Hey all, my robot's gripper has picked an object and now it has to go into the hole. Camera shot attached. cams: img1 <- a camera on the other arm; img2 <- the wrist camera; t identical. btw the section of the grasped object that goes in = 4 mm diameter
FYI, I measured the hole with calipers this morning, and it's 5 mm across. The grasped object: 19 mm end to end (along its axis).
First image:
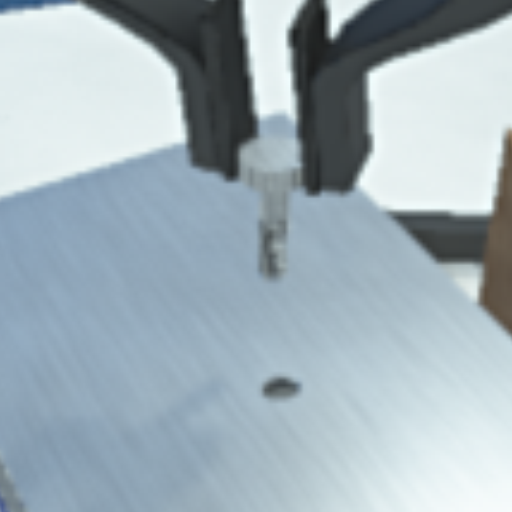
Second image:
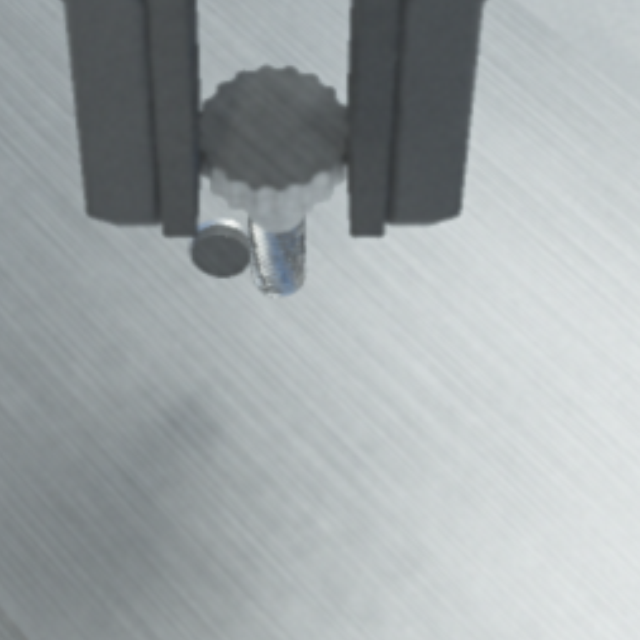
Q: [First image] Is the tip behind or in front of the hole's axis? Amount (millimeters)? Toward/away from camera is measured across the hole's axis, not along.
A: 10.2 mm behind
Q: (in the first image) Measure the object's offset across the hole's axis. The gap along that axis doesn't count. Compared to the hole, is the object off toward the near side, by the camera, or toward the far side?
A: Toward the far side, 10.2 mm.
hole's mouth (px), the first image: (280, 387)
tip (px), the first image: (272, 273)
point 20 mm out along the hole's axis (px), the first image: (265, 264)
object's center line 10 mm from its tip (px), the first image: (274, 210)
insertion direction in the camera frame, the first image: [0.18, 0.82, 0.54]
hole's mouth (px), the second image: (221, 248)
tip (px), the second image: (279, 275)
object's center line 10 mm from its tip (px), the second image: (276, 200)
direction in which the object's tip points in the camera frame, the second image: [0.02, 0.57, 0.82]
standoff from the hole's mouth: 11.9 mm
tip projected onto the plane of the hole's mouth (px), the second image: (264, 356)
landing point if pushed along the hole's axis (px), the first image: (281, 344)
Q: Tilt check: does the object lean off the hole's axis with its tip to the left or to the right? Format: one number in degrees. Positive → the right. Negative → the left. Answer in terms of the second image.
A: +6
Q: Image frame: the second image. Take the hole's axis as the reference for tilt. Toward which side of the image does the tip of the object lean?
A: Right
